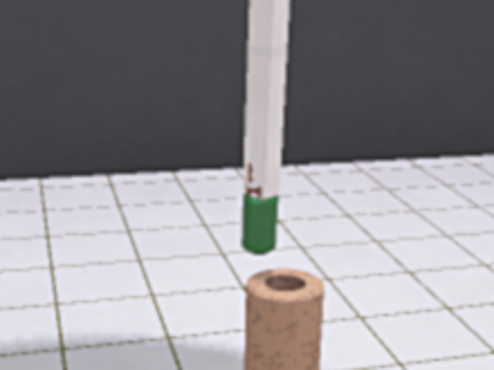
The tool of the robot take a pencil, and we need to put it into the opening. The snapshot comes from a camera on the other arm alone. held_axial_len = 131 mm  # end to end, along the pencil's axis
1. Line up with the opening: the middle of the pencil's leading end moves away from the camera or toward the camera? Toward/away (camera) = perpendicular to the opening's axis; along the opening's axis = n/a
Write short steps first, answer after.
Bottom at (258, 249), opening at (285, 282)
Gap along the axis ≈ 5.8 mm
Pushed straight in, it lands at (257, 275)
Its miss has a component of 6.9 px away from the camera
Scale that way ≈ 1.93 px/mm
Offset = 6.9 / 1.93 = 3.6 mm
=> Toward
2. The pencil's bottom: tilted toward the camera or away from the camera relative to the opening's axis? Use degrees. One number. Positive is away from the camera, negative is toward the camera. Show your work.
Bottom at (258, 249)
30 mm back along its center line: (264, 110)
If it were straight, that would be at (262, 108)
The difference has a component of 2.2 px toward the camera
At about 1.14 px/mm, that's 2.2 / 1.14 = 1.9 mm
Its tail end leans asin(1.9 / 30) = 4° that way, so its bottom points away from the camera
=> 4
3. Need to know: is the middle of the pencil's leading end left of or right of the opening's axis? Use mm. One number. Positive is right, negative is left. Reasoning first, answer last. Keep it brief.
Bottom at (258, 249), opening at (285, 282)
Gap along the axis ≈ 5.8 mm
Pushed straight in, it lands at (257, 275)
Its miss has a component of 27.6 px left
Scale that way ≈ 4.79 px/mm
Offset = 27.6 / 4.79 = 5.8 mm
=> -5.8
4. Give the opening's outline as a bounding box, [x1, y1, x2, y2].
[264, 274, 306, 291]
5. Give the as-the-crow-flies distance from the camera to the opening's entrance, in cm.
18.0 cm
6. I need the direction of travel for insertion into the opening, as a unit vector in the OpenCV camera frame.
[-0.03, 0.93, 0.36]
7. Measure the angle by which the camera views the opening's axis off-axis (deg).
66°
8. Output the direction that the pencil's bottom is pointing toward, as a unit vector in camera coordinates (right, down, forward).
[-0.05, 0.91, 0.41]
